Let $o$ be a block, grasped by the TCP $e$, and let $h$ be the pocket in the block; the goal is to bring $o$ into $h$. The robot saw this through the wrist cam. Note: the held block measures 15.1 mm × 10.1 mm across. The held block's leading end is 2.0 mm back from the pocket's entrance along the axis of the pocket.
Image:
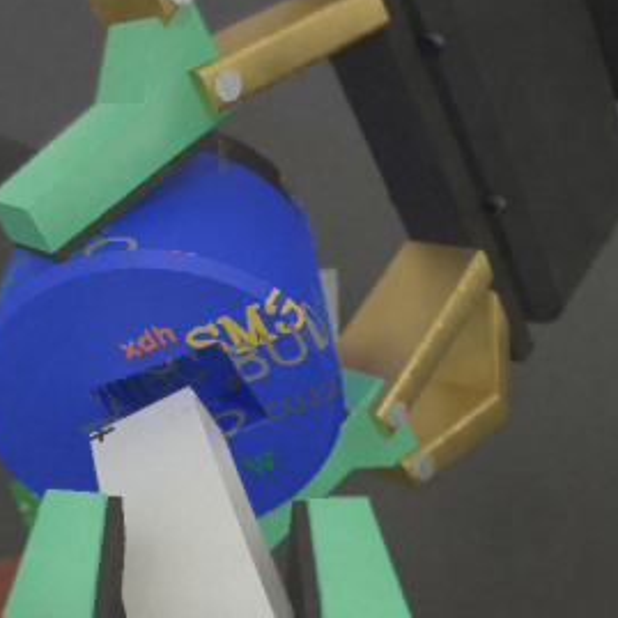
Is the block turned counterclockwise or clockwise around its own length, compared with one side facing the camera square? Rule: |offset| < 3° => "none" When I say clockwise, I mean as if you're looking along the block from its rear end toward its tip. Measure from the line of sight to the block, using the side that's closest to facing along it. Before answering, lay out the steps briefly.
Across its tip, its midline runs from [111, 452] to [201, 409]
Square to the camera, that would run from [106, 443] to [205, 419]
So it's rolled about 17° counterclockwise
So: counterclockwise
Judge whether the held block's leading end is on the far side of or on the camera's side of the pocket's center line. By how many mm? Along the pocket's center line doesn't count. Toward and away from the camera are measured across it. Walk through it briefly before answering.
Tip at [156, 431], pocket at [178, 407]
Gap along the axis ≈ 2.0 mm
Pushed straight in, it lands at [156, 422]
Its miss has a component of 16.0 px away from the camera
Scale that way ≈ 5.49 px/mm
Offset = 16.0 / 5.49 = 2.9 mm
So: far side, 2.9 mm
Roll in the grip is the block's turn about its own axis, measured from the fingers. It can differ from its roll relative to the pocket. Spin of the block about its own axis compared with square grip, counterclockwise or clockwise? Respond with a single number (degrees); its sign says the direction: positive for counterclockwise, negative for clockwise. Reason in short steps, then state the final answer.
Across its tip, its midline runs from [111, 452] to [201, 409]
Square in the fingers, that would run from [105, 436] to [206, 425]
So it's rolled about 27° counterclockwise
So: 27
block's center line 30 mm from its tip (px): [208, 604]
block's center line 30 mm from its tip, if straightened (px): [145, 607]
